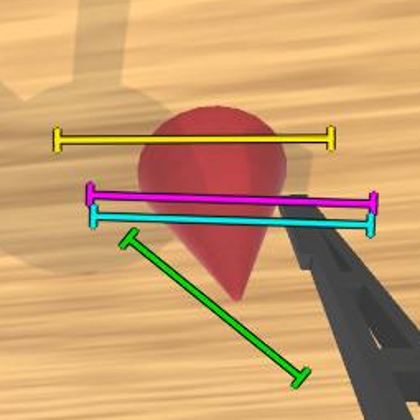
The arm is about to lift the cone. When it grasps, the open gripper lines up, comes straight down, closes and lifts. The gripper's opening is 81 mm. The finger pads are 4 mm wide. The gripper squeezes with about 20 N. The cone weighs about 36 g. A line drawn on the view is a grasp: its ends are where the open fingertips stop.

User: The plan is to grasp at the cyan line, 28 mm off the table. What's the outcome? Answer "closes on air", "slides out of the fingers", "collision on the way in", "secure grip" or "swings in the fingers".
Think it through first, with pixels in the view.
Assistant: Open fingertips: [93, 216] and [370, 225]
Way in: clear.
The fingers overlap it by 28 mm from their tips.
Width at the pads: 25 mm
Once gripped, the pads press on it about 25° from head-on.
Weight: about 36 g
Center of mass: [217, 198], 2 mm horizontally from the middle of where it's gripped
The pads can hold that.
Answer: secure grip
